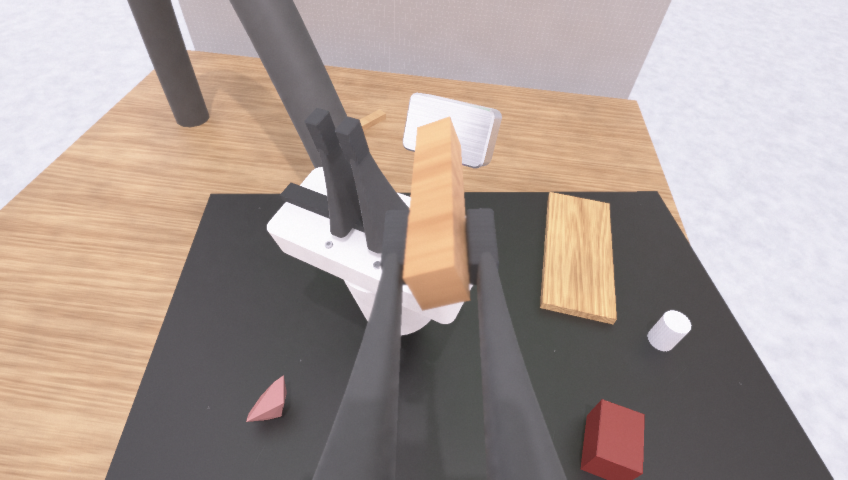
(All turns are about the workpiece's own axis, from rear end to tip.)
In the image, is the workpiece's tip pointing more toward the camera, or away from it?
Away

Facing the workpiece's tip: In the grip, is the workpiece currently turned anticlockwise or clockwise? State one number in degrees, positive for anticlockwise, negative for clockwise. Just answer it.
-18.7

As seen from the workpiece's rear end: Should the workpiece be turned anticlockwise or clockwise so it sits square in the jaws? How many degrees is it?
Clockwise, 18.7 deg

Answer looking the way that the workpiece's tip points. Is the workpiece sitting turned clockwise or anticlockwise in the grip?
Anticlockwise
